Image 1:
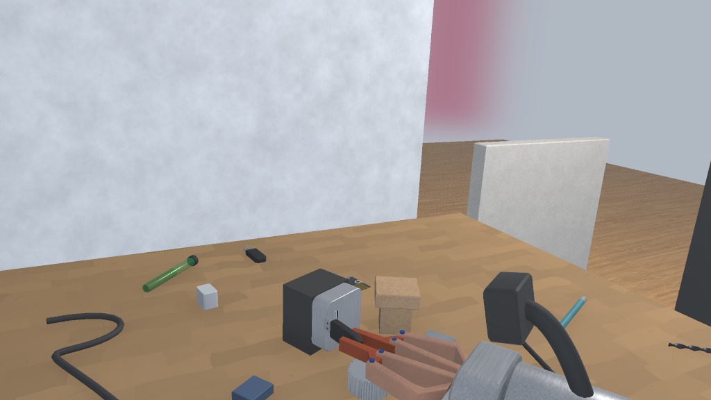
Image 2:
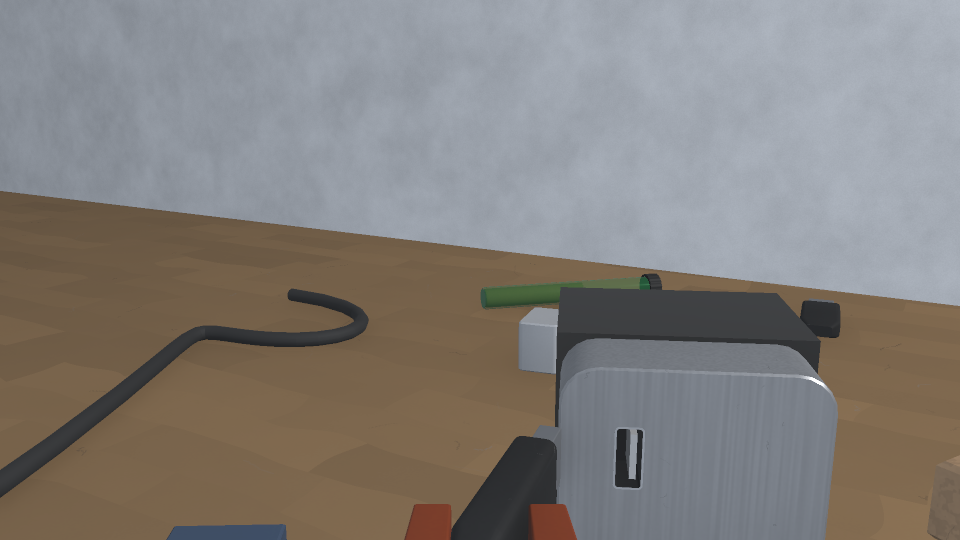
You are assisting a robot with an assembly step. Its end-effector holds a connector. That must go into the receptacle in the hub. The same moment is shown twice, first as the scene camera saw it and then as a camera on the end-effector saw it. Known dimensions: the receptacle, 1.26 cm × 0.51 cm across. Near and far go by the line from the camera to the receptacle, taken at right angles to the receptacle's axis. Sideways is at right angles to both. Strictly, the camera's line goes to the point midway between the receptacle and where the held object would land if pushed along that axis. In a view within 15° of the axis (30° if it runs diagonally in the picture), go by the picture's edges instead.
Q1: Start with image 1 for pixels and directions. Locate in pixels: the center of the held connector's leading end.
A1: [325, 322]
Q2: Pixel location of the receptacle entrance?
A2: [336, 316]
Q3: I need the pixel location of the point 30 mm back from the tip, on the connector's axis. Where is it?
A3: [345, 336]
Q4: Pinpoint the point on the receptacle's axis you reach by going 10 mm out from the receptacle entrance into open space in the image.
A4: [344, 320]
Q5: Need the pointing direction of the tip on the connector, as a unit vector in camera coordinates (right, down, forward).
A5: [-0.63, -0.23, 0.74]
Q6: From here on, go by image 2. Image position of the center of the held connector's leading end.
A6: [550, 453]
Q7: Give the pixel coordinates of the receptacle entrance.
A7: [628, 458]
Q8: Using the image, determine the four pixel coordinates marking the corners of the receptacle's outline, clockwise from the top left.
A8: [617, 428], [643, 429], [640, 488], [614, 486]
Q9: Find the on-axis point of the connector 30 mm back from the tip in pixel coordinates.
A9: [507, 527]
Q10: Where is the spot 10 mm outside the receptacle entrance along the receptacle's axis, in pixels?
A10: [631, 482]
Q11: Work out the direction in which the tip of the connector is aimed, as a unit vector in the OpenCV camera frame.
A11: [0.32, -0.21, 0.93]
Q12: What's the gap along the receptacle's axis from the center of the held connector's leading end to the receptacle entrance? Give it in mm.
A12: 0.6 mm
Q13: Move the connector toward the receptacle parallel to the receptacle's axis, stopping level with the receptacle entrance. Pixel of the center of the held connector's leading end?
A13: [550, 452]
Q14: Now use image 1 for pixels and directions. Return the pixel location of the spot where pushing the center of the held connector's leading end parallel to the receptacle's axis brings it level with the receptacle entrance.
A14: [325, 322]
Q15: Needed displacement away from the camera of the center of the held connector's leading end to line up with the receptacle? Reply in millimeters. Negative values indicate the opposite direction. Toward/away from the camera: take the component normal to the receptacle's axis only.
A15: 12.7
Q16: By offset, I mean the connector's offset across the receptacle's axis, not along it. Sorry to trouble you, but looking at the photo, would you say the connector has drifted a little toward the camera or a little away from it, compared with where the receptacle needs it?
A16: toward
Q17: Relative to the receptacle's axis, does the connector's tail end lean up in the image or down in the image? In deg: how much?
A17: Down, 7°
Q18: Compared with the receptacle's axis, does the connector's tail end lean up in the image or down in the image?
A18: Down
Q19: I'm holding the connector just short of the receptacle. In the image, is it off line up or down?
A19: down
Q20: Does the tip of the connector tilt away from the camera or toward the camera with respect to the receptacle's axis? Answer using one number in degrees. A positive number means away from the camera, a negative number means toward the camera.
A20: 10
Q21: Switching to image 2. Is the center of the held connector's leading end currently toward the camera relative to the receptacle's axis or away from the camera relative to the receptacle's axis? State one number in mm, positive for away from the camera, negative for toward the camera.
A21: -1.4
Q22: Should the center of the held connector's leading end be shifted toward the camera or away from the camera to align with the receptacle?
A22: Away
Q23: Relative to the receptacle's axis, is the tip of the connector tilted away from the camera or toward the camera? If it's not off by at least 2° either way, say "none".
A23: none
